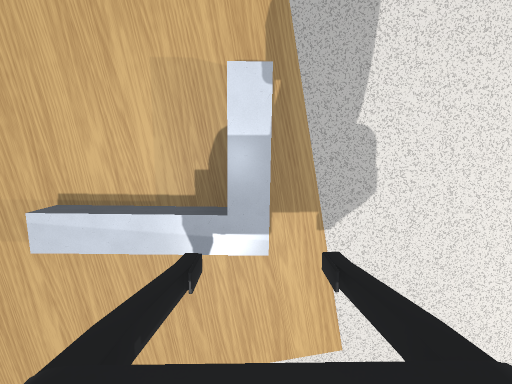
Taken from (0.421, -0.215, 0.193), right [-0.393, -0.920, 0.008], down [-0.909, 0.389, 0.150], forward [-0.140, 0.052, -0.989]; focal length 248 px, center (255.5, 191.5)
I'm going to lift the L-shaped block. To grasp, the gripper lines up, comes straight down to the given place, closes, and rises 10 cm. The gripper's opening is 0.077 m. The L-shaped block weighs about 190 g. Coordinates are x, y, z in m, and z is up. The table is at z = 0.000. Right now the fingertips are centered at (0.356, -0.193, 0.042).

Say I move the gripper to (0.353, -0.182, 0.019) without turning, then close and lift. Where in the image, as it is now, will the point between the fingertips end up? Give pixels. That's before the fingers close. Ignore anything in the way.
(249, 258)

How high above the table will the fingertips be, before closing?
0.019 m

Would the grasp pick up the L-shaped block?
No.

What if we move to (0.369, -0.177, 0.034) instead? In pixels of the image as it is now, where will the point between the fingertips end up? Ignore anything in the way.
(232, 249)

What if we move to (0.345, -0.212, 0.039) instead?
(295, 264)
